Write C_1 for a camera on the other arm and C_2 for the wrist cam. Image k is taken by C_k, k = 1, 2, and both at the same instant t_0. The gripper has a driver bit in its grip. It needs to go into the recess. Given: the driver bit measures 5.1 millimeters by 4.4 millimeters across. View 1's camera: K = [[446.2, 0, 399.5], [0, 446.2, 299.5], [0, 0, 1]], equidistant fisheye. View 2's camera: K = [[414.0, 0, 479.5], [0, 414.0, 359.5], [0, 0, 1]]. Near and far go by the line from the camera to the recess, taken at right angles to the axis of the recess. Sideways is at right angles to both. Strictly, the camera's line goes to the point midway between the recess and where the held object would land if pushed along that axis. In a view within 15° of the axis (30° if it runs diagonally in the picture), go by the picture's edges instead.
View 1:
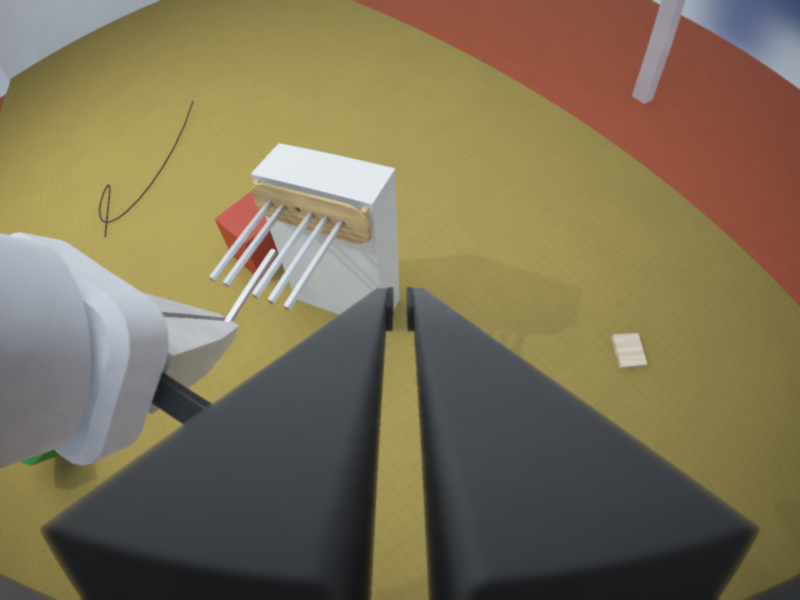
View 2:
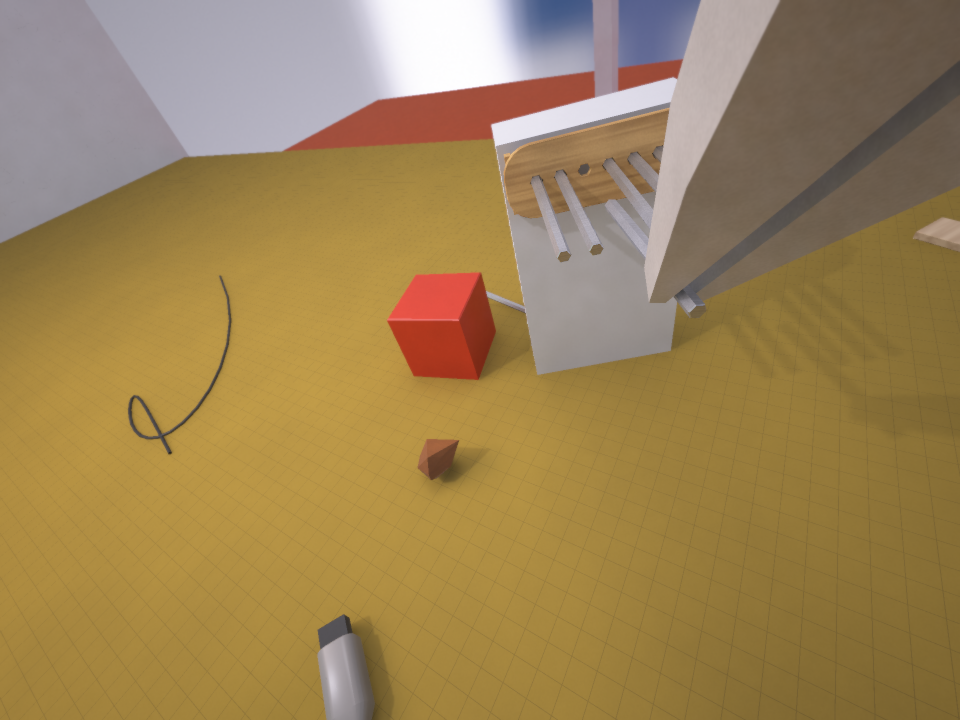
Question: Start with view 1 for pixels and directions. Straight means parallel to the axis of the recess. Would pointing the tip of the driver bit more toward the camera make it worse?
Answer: No

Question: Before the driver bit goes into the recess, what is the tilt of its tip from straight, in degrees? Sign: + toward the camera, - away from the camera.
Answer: -3°
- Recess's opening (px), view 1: (297, 210)

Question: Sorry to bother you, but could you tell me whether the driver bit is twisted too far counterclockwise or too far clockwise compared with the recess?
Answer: Clockwise

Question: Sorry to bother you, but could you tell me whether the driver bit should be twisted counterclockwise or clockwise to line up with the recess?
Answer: Counterclockwise
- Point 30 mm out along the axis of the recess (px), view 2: (601, 196)
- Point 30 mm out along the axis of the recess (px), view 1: (273, 243)
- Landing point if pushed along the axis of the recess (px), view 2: (590, 173)
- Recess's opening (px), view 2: (584, 170)
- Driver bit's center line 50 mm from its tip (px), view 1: (232, 315)
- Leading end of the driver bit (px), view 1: (274, 251)
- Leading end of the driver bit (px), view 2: (610, 204)

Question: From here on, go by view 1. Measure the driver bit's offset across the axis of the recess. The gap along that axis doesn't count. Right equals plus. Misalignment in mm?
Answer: 3.5 mm

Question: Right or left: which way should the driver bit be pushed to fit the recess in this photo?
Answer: It should be pushed to the left.
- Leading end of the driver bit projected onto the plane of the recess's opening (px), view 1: (301, 213)
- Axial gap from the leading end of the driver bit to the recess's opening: 34.4 mm

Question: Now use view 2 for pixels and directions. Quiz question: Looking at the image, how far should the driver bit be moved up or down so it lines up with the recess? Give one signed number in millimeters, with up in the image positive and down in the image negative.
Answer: +1.6 mm

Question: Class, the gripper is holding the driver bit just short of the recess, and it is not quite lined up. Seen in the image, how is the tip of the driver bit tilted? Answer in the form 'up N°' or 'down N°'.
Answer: down 2°

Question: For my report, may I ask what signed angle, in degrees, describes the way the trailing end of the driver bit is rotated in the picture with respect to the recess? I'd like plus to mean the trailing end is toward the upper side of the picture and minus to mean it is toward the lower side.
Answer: +2°

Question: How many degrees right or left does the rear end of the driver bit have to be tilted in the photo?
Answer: 2° left.

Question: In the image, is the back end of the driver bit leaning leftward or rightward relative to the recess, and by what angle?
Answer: Rightward, 2°
